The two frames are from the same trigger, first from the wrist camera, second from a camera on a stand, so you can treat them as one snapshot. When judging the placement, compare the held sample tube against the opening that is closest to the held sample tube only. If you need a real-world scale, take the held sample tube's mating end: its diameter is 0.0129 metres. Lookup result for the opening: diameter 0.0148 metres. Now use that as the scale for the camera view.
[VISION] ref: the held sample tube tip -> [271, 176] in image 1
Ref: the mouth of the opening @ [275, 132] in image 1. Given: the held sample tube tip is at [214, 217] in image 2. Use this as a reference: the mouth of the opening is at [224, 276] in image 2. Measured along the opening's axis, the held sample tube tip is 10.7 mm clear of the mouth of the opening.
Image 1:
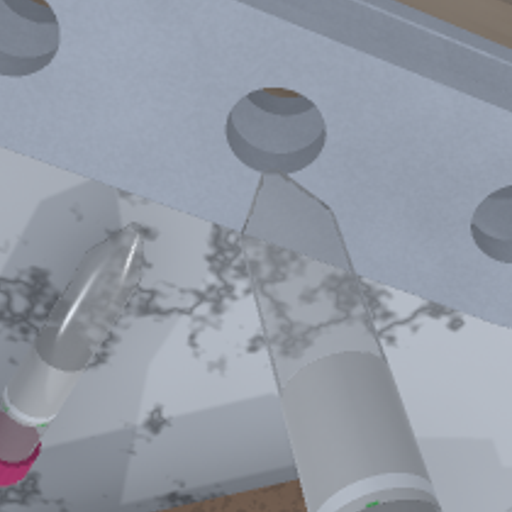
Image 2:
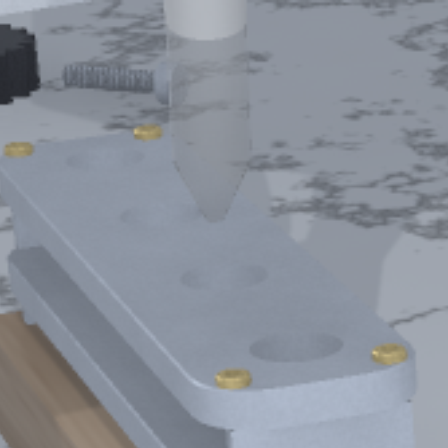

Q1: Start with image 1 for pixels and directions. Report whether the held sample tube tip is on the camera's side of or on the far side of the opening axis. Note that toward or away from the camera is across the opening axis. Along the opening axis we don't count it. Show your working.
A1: Image 1: tip at [271, 176], opening at [275, 132]
Image 2: tip at [214, 217], opening at [224, 276]
Let g be the gap along the axis, d the offset away from image 1's camera, and s the offset to the right in image 1
s ≈ 0.3 mm
In image 1 it looks 6.2 mm out along the axis: 0.5 g + 0.87 d = 6.2
In image 2 it looks 9.9 mm out along the axis: 0.95 g - 0.15 d - 0.26 s = 9.9
Solving: g = 10.7 mm, d = 1.0 mm
So: Far side

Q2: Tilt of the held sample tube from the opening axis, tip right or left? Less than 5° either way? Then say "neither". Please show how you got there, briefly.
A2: Tip at [271, 176]
50 mm back along its center line: [365, 481]
If it were straight, that would be at [233, 442]
The difference has a component of 139.0 px right
At about 9.79 px/mm, that's 139.0 / 9.79 = 14.2 mm
Its back end leans asin(14.2 / 50) = 16° that way, so its tip points left
So: Left

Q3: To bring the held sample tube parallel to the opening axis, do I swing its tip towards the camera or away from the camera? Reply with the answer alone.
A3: Away
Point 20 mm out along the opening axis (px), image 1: [264, 206]
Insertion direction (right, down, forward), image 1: [-0.01, -0.48, 0.88]
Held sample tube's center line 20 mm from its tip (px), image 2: [210, 114]
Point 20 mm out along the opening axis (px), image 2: [214, 161]
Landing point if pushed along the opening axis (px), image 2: [220, 278]
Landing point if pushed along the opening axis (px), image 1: [277, 138]

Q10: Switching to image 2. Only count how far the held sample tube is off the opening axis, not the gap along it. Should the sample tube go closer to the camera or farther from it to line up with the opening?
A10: Farther

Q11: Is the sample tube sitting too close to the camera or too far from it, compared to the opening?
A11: Too close
